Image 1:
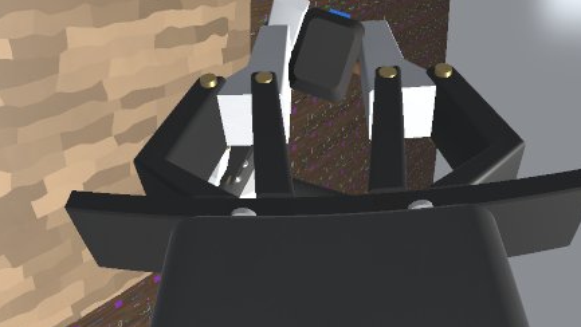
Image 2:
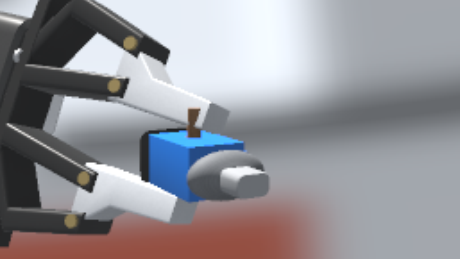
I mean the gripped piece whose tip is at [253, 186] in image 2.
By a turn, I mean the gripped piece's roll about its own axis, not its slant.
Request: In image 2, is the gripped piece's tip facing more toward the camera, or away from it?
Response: Toward

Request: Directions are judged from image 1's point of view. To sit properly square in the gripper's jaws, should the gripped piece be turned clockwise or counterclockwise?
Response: Counterclockwise

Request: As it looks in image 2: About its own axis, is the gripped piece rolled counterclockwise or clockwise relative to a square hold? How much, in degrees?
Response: Counterclockwise, 21 deg

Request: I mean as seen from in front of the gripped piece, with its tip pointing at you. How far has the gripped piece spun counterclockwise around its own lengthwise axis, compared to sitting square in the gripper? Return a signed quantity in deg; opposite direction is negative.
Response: 21
